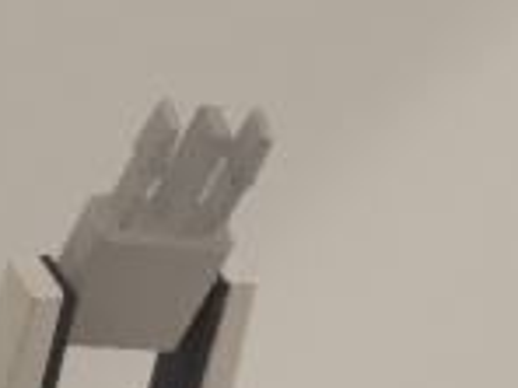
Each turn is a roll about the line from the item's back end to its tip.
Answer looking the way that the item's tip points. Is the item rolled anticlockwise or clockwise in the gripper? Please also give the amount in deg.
anticlockwise, 8 deg
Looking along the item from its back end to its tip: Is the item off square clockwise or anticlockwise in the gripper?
anticlockwise
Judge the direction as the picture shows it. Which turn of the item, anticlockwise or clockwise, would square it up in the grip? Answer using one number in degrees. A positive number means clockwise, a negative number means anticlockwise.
-8
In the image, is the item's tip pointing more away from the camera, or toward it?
toward
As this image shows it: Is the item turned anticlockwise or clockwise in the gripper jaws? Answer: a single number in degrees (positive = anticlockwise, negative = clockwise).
-8
